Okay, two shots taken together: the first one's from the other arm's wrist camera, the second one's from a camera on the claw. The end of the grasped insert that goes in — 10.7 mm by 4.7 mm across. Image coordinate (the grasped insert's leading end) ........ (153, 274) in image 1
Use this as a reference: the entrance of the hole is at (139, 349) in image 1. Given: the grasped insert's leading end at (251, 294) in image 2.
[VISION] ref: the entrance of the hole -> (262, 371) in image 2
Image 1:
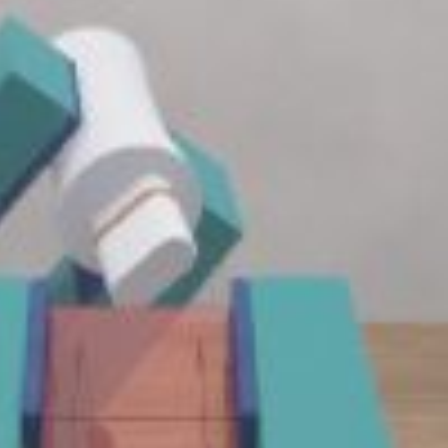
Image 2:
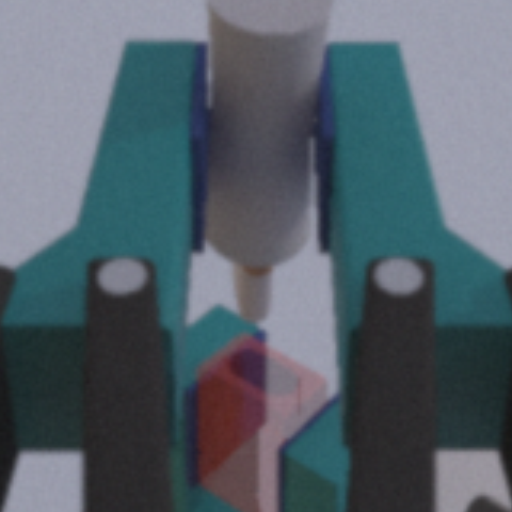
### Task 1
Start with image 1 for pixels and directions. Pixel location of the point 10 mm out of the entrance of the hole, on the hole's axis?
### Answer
(139, 290)
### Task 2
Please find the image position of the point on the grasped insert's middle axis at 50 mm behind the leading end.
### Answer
(89, 101)
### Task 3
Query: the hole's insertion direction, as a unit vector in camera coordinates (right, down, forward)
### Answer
[0.00, 0.51, -0.86]
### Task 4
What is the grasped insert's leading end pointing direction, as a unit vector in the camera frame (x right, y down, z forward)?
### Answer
[0.16, 0.39, -0.91]
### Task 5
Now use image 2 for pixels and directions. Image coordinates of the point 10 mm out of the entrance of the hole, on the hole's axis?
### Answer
(262, 318)
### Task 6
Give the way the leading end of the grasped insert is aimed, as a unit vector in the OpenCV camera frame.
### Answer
[-0.06, 0.82, 0.57]
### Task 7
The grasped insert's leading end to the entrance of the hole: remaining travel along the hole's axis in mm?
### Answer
14 mm
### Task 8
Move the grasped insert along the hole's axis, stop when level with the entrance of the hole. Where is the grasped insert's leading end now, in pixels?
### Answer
(250, 371)
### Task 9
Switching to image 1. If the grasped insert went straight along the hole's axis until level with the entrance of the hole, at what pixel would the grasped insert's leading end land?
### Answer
(154, 357)
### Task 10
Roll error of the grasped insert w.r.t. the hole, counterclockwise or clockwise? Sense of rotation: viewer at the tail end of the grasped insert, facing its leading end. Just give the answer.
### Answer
Clockwise
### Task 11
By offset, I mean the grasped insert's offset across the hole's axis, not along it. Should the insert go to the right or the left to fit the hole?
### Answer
It should go to the left.
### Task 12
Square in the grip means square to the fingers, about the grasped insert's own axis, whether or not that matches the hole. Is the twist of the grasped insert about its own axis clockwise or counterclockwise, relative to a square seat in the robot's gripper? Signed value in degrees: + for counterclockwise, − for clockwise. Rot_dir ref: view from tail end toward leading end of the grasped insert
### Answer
+10
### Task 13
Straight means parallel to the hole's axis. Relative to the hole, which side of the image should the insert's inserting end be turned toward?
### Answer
Left
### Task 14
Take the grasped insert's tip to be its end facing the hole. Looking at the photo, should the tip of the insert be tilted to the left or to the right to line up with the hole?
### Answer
To the left.
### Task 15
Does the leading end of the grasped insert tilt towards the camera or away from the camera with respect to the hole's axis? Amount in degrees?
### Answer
Towards, 8°
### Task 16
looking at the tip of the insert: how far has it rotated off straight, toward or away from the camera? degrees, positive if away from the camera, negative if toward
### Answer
-8°
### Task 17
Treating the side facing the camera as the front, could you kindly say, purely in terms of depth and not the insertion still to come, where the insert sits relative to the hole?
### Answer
Behind it
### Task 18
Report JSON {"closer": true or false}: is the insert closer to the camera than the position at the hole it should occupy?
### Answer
{"closer": false}
